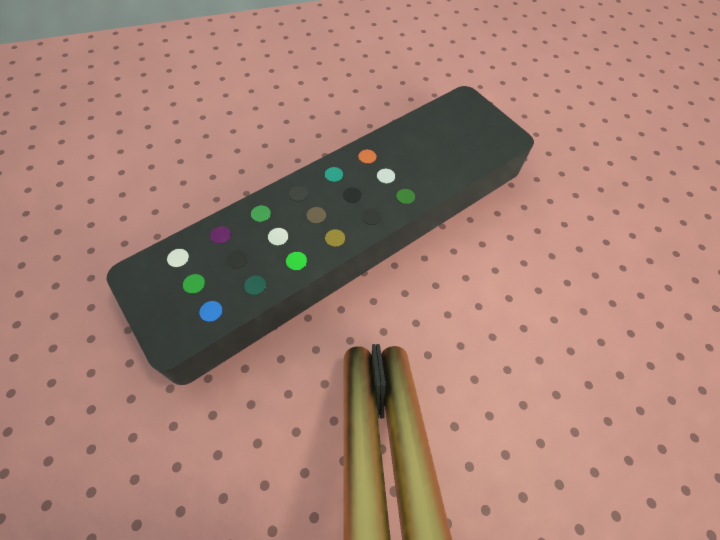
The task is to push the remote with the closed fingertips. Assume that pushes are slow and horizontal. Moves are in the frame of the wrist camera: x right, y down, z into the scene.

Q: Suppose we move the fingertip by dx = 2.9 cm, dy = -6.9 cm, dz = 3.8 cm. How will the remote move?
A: It slides, and turns counterclockwise by about 15° (seen from above).
